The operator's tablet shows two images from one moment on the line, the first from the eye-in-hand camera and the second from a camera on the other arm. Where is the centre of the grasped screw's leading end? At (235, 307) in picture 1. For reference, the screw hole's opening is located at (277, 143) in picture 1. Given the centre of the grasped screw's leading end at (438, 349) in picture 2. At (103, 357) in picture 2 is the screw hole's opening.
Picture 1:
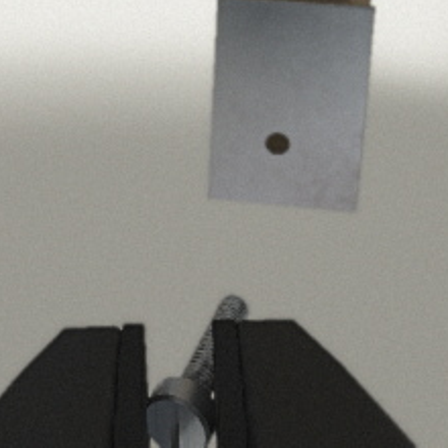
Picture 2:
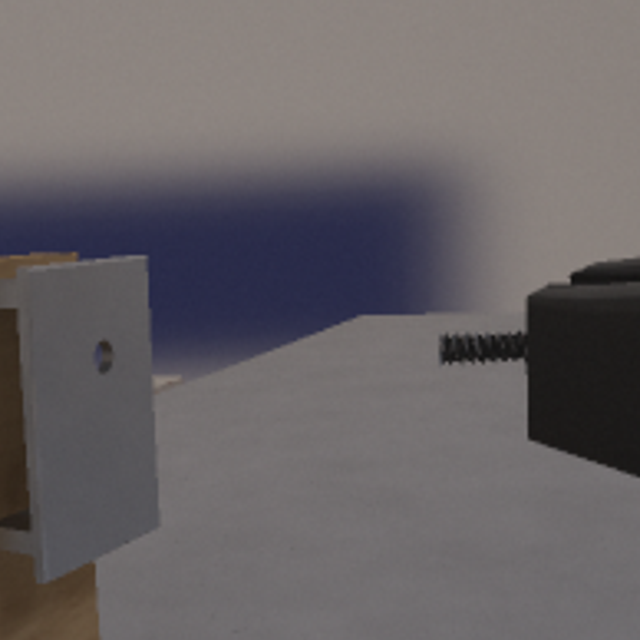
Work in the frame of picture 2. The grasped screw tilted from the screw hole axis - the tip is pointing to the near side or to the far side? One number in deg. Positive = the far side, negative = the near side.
-14
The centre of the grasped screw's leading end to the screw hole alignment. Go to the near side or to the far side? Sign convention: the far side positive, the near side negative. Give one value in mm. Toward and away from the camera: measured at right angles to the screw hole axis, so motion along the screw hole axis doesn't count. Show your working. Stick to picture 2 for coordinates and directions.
Picture 2: tip at (438, 349), screw hole at (103, 357)
Picture 1: tip at (235, 307), screw hole at (277, 143)
Let g be the gap along the axis, d the offset away from picture 2's camera, and s the offset downward in picture 2
s ≈ -1.9 mm
In picture 2 it looks 37.0 mm out along the axis: 0.82 g + 0.57 d = 37.0
In picture 1 it looks -4.1 mm across the axis (right is positive): -0.99 d + 0.16 s = -4.1
Solving: g = 42.5 mm, d = 3.8 mm
Final answer: -3.8
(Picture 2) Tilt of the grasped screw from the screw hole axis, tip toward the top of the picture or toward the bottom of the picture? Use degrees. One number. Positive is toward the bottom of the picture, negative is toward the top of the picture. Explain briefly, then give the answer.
Tip at (438, 349)
10 mm back along its center line: (528, 345)
If it were straight, that would be at (526, 349)
The difference has a component of 4.2 px toward the top of the picture
At about 9.17 px/mm, that's 4.2 / 9.17 = 0.5 mm
Its rear end leans asin(0.5 / 10) = 3° that way, so its tip points toward the bottom of the picture
Final answer: 3
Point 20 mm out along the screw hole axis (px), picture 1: (274, 206)
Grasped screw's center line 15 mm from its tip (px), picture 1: (192, 392)
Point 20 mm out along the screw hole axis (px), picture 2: (245, 362)
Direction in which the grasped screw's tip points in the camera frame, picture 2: [-0.96, 0.06, 0.28]
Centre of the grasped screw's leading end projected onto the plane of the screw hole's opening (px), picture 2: (121, 343)
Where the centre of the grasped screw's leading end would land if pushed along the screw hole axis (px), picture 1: (253, 148)
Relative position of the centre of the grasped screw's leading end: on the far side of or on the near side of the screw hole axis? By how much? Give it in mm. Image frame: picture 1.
1.3 mm to the far side
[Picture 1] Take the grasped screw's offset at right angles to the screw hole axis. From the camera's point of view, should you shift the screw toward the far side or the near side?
The near side
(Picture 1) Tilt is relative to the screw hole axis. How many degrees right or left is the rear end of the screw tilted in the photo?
14° left.
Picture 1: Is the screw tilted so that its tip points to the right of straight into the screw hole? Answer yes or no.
yes
